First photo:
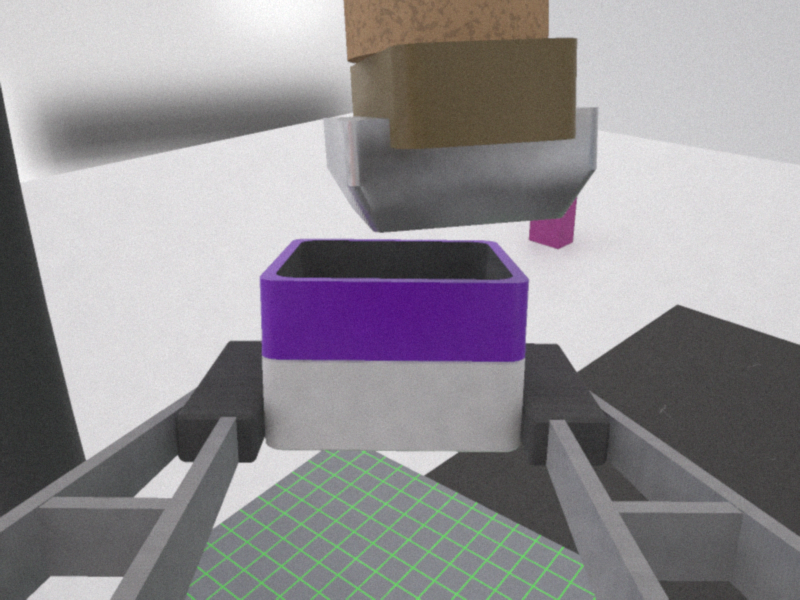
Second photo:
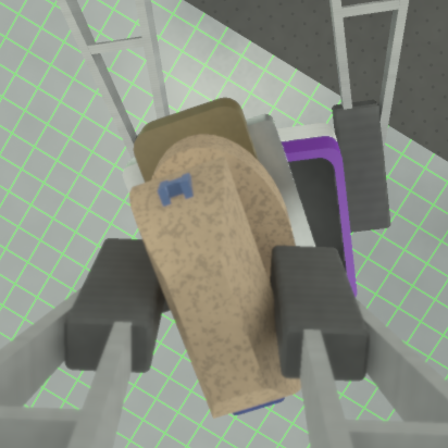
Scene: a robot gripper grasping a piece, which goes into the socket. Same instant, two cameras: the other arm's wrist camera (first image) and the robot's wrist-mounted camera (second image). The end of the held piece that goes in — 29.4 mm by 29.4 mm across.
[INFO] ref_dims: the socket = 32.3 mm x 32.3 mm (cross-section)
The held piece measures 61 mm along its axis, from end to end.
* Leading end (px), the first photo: [448, 212]
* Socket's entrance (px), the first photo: [394, 257]
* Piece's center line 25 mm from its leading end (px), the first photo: [442, 11]
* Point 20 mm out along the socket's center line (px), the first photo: [396, 123]
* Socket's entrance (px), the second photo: [266, 236]
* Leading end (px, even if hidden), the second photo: [222, 198]
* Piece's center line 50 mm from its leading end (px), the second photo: [218, 297]
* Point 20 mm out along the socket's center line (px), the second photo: [265, 274]
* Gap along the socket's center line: 8.5 mm
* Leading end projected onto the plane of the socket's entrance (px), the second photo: [225, 185]
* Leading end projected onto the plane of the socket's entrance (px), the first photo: [446, 274]
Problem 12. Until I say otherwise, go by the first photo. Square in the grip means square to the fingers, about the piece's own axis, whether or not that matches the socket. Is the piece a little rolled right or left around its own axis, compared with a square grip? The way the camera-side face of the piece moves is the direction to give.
Right
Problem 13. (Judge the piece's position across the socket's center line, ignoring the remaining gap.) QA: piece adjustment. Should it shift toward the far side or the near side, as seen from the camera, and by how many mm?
Far side, 12.5 mm
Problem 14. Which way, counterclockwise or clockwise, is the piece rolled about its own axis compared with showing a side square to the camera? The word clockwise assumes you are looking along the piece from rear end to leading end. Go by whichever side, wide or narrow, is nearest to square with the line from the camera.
Counterclockwise
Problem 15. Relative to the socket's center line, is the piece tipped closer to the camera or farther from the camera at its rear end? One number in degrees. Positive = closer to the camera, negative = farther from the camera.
2.0
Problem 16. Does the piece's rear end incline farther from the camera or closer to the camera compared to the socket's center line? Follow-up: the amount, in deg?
Closer, 2.0 deg
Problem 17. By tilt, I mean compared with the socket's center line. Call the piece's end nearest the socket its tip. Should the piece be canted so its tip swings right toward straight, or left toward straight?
Left
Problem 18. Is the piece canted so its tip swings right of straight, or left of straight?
Right
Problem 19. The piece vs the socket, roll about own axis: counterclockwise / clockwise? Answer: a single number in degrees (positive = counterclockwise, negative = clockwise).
10.2
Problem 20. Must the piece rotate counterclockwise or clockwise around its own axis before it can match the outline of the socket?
Clockwise
